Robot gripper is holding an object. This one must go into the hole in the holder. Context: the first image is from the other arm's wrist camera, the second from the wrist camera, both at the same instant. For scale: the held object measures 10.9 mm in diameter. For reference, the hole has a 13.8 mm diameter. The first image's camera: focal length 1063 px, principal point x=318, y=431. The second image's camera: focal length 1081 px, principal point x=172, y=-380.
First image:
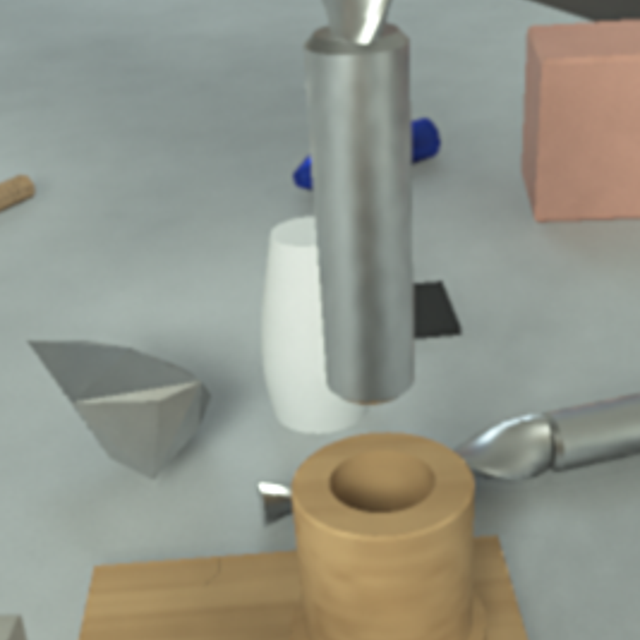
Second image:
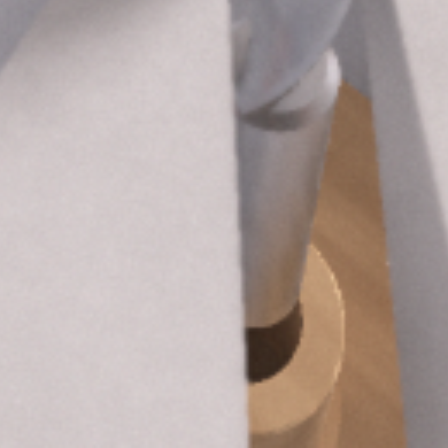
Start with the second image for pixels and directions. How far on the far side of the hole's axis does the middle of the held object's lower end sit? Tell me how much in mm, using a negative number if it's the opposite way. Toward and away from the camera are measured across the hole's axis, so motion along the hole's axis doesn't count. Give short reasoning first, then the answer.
The second image: leading end at x=251, y=275, hole at x=243, y=314
The first image: leading end at x=370, y=386, hole at x=382, y=480
Let g be the gap along the axis, d the offset away from the second image's camera, and s the offset to the right in the second image
s ≈ 0.4 mm
In the second image it looks 3.7 mm out along the axis: 0.34 g + 0.94 d = 3.7
In the first image it looks 11.6 mm out along the axis: 0.81 g - 0.48 d - 0.34 s = 11.6
Solving: g = 13.9 mm, d = -1.1 mm
=> -1.1
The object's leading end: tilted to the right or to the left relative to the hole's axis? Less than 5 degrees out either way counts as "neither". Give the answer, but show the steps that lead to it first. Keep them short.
Leading end at x=251, y=275
50 mm back along its center line: x=282, y=7
If it were straight, that would be at x=284, y=7
The difference has a component of 2.2 px to the left
At about 12.74 px/mm, that's 2.2 / 12.74 = 0.2 mm
Its tail end leans asin(0.2 / 50) = 0° that way
=> neither
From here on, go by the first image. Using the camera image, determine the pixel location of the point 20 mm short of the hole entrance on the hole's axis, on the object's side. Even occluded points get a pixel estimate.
x=376, y=344
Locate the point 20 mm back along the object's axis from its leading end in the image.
x=364, y=234
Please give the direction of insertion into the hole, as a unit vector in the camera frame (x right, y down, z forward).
[0.07, 0.84, 0.54]
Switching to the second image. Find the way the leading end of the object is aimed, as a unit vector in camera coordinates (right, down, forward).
[0.00, 0.79, 0.61]
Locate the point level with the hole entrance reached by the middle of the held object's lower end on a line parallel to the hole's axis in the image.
x=245, y=326
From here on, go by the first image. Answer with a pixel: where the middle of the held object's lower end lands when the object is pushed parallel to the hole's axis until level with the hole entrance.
x=374, y=477
